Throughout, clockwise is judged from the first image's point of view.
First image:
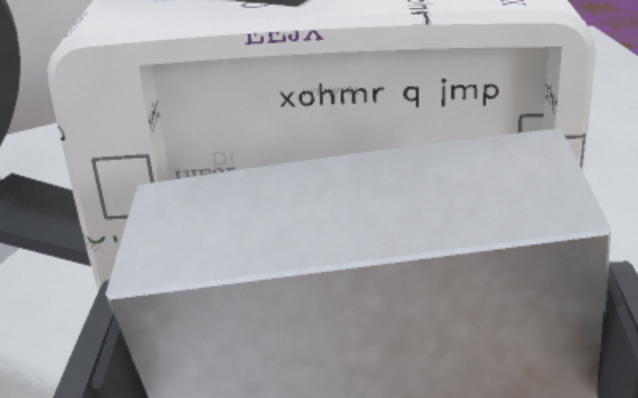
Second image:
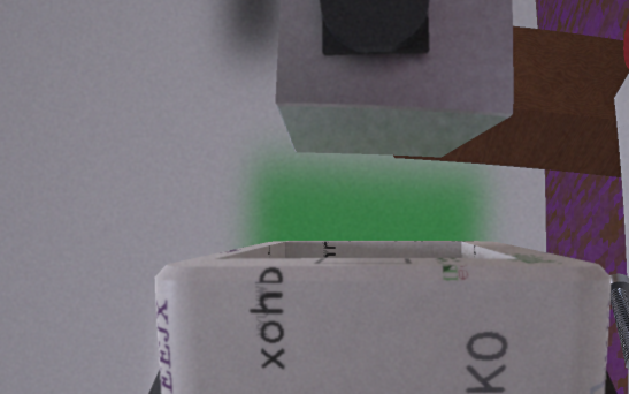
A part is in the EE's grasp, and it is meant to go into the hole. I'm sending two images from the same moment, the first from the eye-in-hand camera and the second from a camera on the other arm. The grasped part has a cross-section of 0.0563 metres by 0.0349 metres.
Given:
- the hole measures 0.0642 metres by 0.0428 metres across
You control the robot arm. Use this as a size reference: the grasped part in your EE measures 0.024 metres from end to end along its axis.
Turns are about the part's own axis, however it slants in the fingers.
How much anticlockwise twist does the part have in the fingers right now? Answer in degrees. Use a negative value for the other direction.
+5
